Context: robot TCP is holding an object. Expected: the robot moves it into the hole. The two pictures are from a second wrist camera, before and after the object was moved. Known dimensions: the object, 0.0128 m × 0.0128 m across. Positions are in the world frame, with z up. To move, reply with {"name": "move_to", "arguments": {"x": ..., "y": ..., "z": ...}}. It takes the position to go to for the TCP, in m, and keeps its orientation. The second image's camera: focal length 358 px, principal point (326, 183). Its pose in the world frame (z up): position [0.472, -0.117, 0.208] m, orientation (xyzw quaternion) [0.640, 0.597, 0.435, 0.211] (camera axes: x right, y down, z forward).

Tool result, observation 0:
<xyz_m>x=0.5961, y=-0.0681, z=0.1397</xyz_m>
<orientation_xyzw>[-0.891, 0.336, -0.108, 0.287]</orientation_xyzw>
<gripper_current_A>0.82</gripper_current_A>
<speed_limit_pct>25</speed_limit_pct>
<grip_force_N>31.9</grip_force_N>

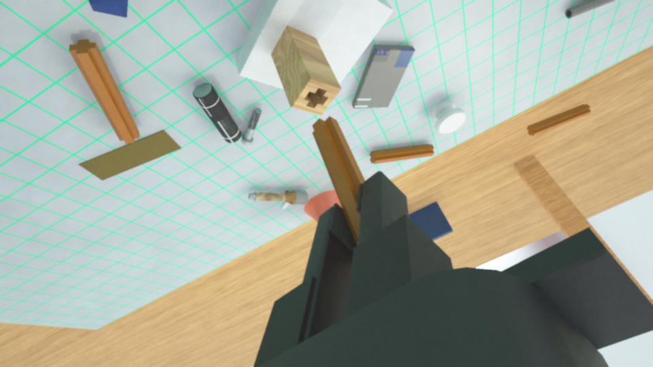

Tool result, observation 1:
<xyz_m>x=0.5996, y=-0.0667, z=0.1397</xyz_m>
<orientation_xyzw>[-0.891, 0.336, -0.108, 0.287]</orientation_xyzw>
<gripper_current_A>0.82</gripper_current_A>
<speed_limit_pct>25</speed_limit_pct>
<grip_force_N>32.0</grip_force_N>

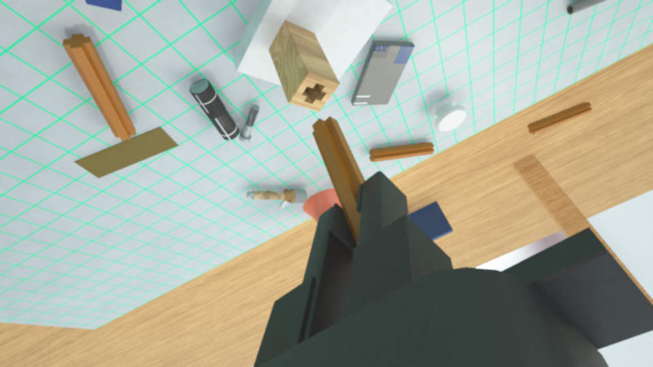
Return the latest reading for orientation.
[-0.891, 0.336, -0.108, 0.287]
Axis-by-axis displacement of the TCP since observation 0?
x=0.0035, y=0.0014, z=0.0000
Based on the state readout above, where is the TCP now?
x=0.5996, y=-0.0667, z=0.1397
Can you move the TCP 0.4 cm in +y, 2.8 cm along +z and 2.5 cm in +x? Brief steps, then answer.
Now at x=0.5996, y=-0.0667, z=0.1397
Move by x=0.0250, y=0.0040, z=0.0280
x: 0.5996 + 0.0250 = 0.6246
y: -0.0667 + 0.0040 = -0.0627
z: 0.1397 + 0.0280 = 0.1677
Final answer: {"name": "move_to", "arguments": {"x": 0.6246, "y": -0.0627, "z": 0.1677}}
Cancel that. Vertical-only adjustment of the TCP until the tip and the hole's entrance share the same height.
{"name": "move_to", "arguments": {"x": 0.5996, "y": -0.0667, "z": 0.1136}}
